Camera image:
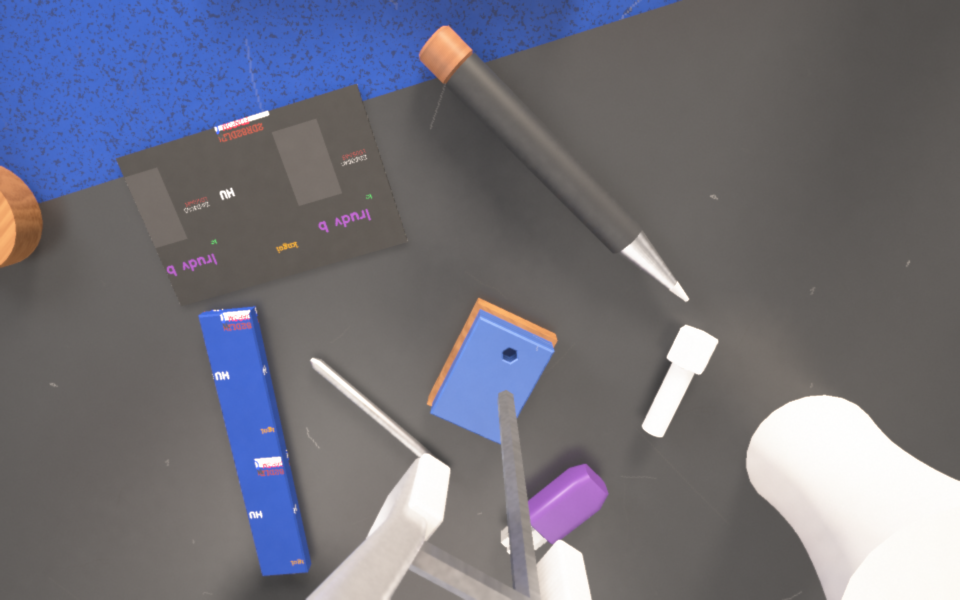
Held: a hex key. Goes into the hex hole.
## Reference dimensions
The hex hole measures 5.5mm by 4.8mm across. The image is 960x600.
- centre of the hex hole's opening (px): (509, 355)
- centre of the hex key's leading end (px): (505, 397)
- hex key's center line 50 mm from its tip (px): (518, 519)
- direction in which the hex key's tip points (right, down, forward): [-0.01, -0.34, 0.94]
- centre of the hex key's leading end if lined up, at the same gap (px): (514, 406)
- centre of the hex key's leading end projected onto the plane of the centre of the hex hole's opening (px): (501, 347)
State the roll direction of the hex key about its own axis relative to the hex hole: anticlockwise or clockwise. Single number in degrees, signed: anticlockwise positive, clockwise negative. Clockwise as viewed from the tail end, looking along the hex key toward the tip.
-9
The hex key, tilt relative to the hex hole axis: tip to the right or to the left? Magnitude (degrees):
left, 1°
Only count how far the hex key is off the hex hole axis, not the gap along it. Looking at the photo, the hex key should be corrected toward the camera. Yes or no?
No
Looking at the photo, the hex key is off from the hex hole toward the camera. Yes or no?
Yes
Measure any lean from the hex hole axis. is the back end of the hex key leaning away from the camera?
yes
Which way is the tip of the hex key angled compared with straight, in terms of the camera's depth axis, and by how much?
Toward the camera, 3°
